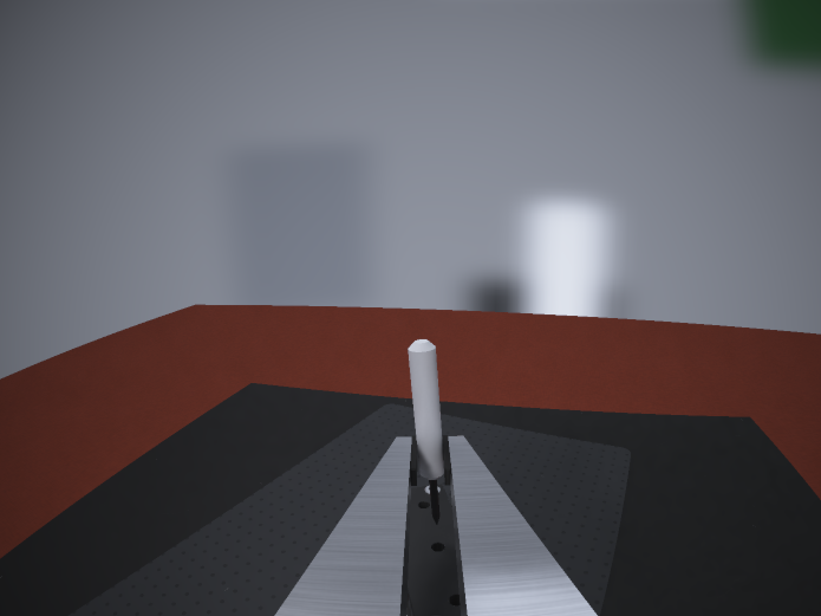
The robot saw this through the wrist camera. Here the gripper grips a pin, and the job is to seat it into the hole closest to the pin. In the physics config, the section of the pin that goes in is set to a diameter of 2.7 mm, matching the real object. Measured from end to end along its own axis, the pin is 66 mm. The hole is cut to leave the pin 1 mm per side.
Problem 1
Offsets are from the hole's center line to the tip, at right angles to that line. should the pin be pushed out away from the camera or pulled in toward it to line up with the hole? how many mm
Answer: pulled in toward the camera, 3.3 mm

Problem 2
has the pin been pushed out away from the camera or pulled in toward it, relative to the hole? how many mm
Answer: pushed out away from the camera, 3.3 mm

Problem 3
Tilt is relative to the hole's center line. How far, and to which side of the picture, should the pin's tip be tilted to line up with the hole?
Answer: 3° to the left

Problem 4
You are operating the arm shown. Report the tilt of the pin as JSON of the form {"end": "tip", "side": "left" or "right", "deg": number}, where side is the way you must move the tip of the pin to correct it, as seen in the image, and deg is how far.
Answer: {"end": "tip", "side": "left", "deg": 3}
